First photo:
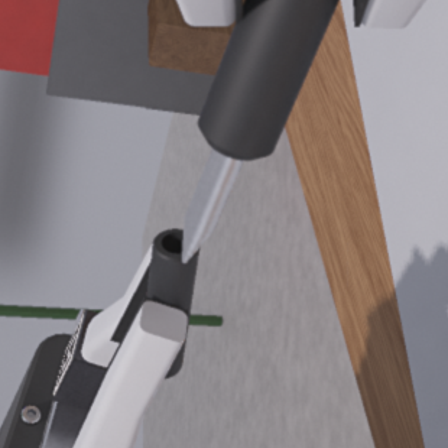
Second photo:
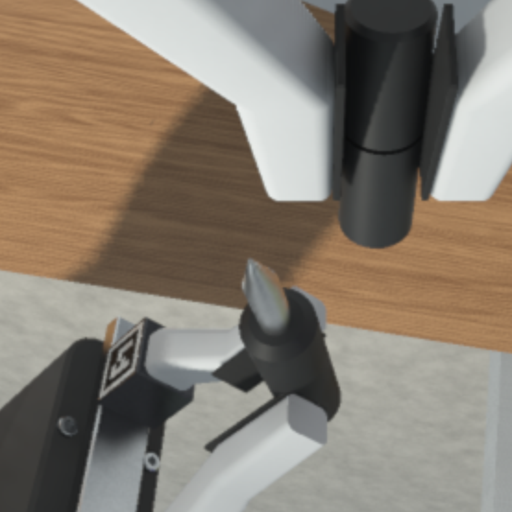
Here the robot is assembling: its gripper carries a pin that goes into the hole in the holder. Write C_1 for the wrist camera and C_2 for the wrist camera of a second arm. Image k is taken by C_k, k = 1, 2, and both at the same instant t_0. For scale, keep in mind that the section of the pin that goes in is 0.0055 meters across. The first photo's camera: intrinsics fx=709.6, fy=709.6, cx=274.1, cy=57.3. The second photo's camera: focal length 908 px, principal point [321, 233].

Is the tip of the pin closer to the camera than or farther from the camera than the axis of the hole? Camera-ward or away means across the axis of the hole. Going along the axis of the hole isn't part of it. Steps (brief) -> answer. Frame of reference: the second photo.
The second photo: leading end at [250, 261], hole at [375, 221]
The first photo: leading end at [184, 261], hole at [176, 243]
Let g be the gap along the axis, d the offset away from the second photo's camera, and s the offset to the right in the second photo
s ≈ -16.5 mm
In the second photo it looks 6.7 mm out along the axis: 0.63 g - 0.77 d - 0.09 s = 6.7
In the first photo it looks 1.6 mm across the axis (right is positive): 1.0 d + 0.03 s = 1.6
Solving: g = 10.8 mm, d = 2.1 mm
=> Farther
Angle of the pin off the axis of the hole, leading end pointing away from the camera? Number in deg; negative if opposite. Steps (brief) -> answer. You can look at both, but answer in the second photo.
Leading end at [250, 261]
50 mm back along its center line: [297, 369]
If it were straight, that would be at [267, 425]
The difference has a component of 51.7 px farther from the camera
At about 4.85 px/mm, that's 51.7 / 4.85 = 10.7 mm
Its rear end leans asin(10.7 / 50) = 12° that way, so its leading end points closer to the camera
=> -12
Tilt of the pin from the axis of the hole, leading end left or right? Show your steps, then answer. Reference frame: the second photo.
Leading end at [250, 261]
50 mm back along its center line: [297, 369]
If it were straight, that would be at [267, 425]
The difference has a component of 30.2 px right
At about 5.44 px/mm, that's 30.2 / 5.44 = 5.6 mm
Its rear end leans asin(5.6 / 50) = 6° that way, so its leading end points left
=> Left
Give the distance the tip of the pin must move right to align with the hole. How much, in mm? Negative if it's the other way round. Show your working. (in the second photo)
Leading end at [250, 261], hole at [375, 221]
Gap along the axis ≈ 10.8 mm
Pushed straight in, it lands at [245, 211]
Its miss has a component of 129.6 px left
Scale that way ≈ 7.83 px/mm
Offset = 129.6 / 7.83 = 16.6 mm
=> 16.6
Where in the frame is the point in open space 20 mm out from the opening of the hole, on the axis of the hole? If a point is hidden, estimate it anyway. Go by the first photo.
[187, 158]
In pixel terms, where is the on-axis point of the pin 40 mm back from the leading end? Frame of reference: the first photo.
[270, 51]
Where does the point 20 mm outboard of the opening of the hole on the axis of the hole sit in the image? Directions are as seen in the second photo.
[368, 308]
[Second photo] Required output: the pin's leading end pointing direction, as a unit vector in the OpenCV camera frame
[-0.11, -0.43, -0.89]
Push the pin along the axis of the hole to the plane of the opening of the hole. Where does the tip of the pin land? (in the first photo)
[177, 308]
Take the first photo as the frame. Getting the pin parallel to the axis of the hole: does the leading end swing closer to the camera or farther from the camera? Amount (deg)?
Farther, 6 degrees
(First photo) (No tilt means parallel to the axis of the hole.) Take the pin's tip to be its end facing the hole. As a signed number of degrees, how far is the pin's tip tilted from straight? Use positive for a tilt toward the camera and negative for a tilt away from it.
+6°
